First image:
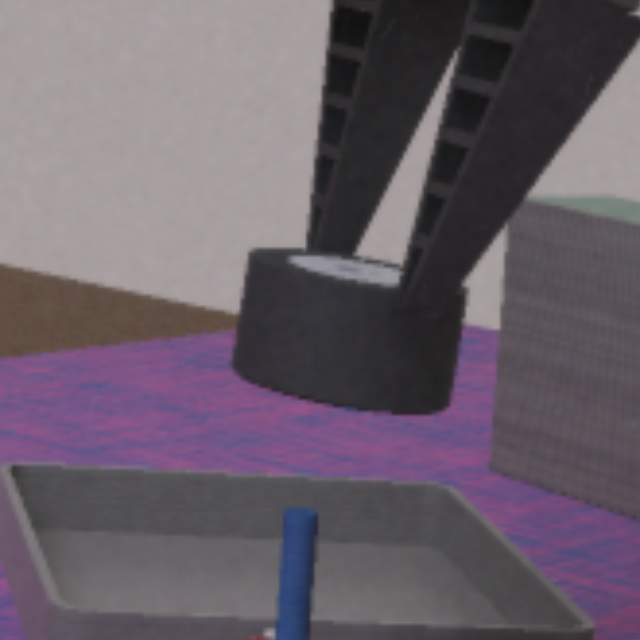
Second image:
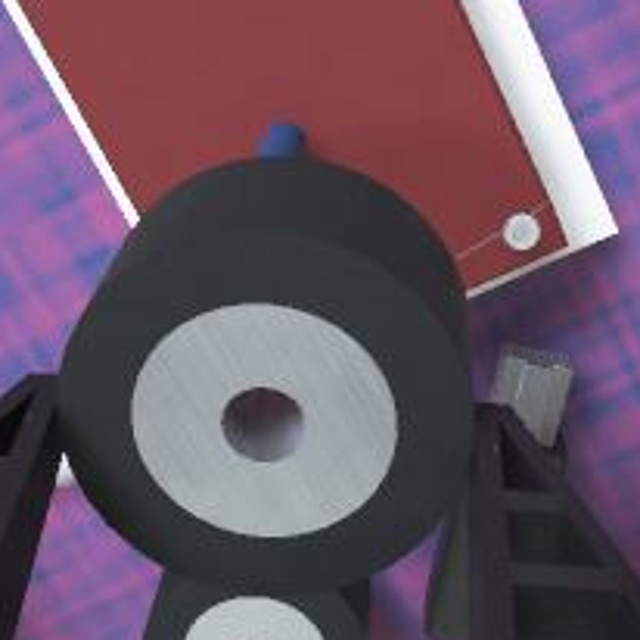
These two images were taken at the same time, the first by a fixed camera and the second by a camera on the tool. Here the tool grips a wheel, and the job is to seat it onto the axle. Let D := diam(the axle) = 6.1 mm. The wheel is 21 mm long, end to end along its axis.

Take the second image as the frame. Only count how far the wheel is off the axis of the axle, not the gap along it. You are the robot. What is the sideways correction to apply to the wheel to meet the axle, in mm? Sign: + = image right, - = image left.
-6.6 mm

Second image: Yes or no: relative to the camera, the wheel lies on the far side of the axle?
Yes

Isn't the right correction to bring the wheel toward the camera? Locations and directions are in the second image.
Yes

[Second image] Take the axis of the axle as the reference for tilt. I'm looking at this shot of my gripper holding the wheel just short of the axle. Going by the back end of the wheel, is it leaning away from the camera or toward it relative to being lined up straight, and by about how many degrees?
Away from the camera, 5°
